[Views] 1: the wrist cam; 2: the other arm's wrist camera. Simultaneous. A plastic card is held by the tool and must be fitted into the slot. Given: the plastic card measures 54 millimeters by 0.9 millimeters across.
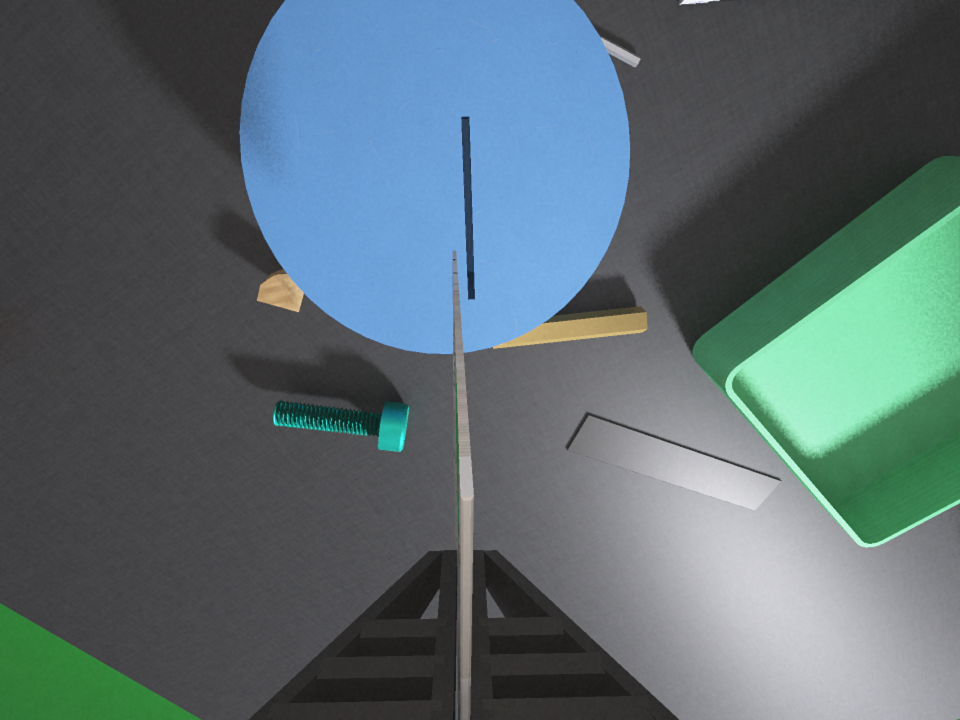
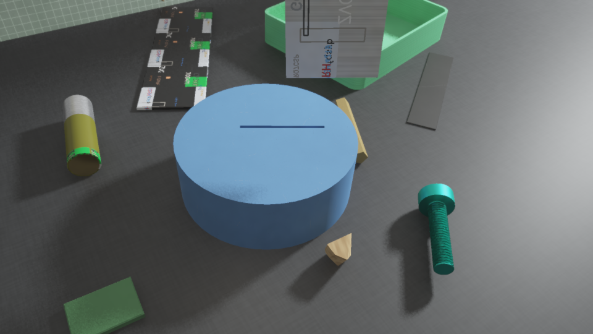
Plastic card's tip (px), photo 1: (454, 353)
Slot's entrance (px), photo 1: (468, 216)
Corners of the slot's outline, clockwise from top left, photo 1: (461, 116), (469, 116), (475, 299), (468, 299)
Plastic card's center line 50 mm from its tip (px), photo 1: (458, 476)
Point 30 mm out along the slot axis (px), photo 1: (469, 236)
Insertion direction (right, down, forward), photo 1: [-0.03, -0.45, 0.89]
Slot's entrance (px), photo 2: (282, 126)
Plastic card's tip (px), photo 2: (332, 77)
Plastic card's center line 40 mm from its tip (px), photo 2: (335, 11)
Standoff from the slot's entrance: 41.3 mm
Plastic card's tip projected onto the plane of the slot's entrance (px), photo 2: (325, 131)
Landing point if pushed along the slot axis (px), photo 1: (457, 300)
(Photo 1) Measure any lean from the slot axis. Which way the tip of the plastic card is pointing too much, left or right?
It points too much to the left.
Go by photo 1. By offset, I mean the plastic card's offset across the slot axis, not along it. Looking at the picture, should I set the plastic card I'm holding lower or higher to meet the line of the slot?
higher
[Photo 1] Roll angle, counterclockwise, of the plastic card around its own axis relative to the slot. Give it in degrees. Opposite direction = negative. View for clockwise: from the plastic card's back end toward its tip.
-3
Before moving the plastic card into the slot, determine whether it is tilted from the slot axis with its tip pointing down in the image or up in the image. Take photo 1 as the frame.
Down
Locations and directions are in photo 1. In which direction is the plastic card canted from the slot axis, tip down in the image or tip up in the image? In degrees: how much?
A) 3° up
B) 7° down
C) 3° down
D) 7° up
C
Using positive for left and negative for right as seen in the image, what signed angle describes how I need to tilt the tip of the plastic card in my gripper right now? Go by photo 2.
3°
